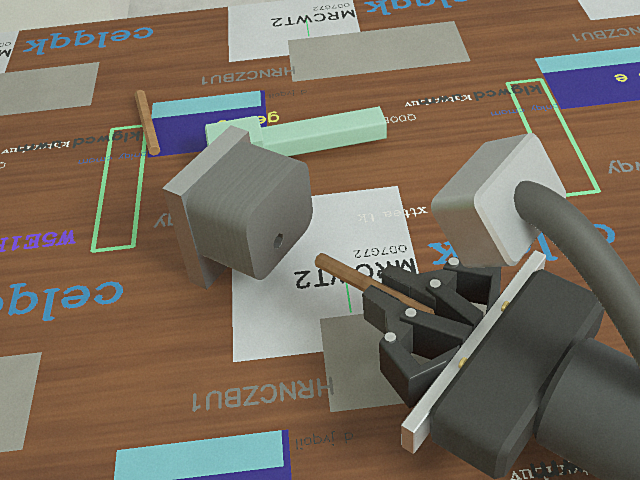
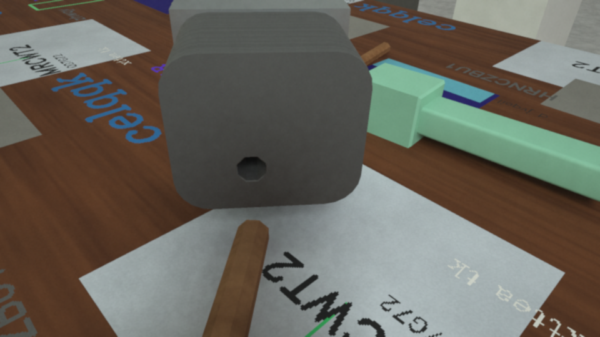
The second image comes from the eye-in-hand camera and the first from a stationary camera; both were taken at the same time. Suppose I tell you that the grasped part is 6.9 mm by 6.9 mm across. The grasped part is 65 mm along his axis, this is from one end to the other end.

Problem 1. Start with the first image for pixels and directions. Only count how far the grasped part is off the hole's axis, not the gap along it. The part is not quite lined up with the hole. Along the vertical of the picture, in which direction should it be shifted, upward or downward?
Upward
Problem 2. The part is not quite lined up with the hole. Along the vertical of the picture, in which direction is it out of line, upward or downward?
Downward
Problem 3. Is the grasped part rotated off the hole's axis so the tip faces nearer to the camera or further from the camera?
further
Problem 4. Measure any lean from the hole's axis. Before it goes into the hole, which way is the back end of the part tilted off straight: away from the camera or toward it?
The back end is tilted 11° toward the camera.
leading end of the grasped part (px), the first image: [319, 259]
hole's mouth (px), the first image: [278, 241]
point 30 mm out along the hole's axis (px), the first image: [331, 262]
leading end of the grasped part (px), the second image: [253, 231]
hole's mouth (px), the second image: [251, 169]
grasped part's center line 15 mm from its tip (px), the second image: [241, 277]
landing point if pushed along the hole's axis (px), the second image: [251, 172]
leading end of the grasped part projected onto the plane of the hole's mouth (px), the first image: [278, 242]
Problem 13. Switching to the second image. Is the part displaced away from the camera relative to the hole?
Yes
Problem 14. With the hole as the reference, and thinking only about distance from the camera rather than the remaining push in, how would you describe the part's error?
Further from the camera than the target
